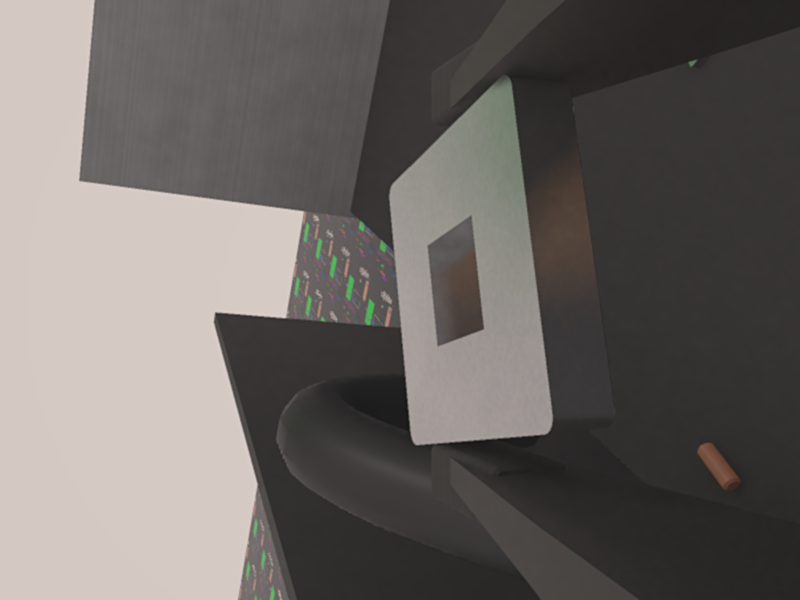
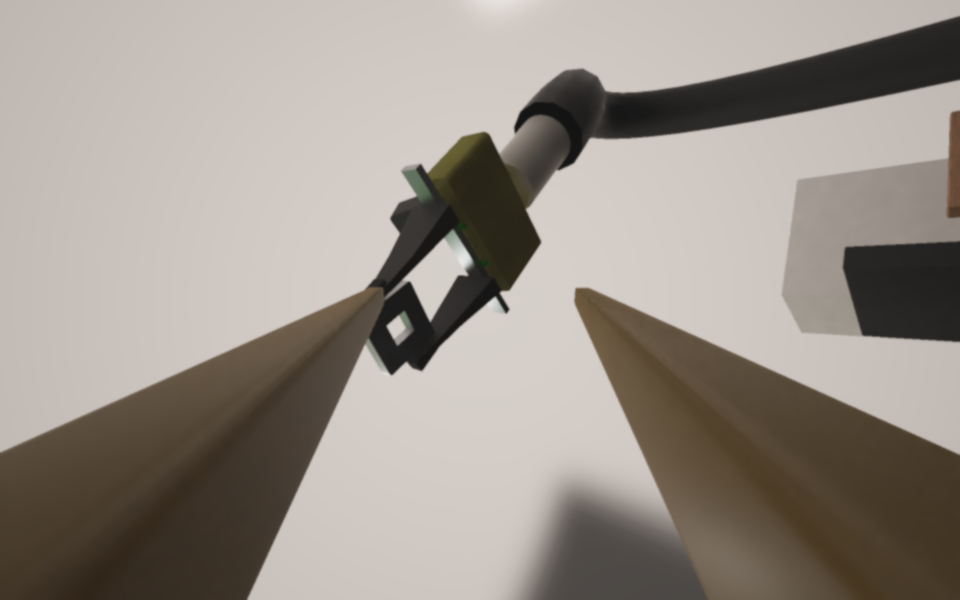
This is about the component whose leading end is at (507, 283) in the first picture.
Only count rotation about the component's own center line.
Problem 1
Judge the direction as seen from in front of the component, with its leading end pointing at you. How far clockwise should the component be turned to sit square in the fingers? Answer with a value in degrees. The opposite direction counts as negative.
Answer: -12
